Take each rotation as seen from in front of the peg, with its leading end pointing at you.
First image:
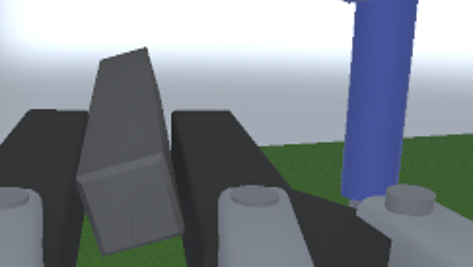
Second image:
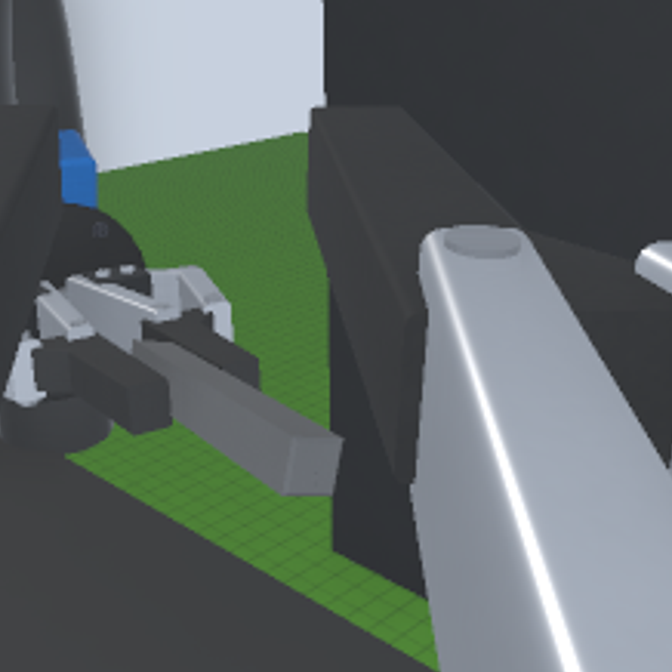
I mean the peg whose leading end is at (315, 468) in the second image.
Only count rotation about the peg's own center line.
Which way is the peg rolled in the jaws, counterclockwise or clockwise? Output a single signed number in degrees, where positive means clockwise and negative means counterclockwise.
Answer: 16
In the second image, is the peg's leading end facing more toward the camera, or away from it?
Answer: Toward
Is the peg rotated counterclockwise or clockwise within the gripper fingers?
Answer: Clockwise
